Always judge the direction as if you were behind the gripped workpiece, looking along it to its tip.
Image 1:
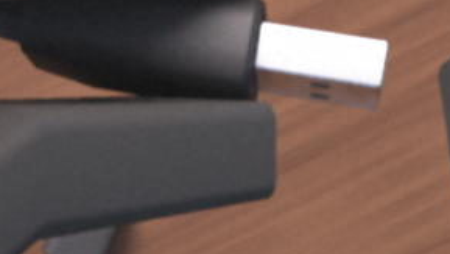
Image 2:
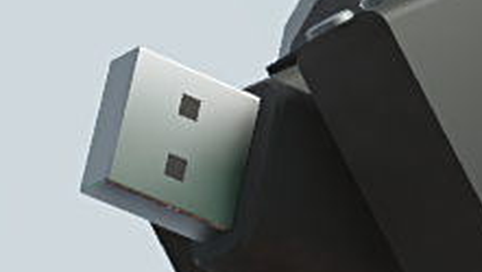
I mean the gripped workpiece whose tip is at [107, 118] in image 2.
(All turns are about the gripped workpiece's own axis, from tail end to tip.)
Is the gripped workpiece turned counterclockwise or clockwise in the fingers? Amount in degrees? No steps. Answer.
counterclockwise, 14 deg
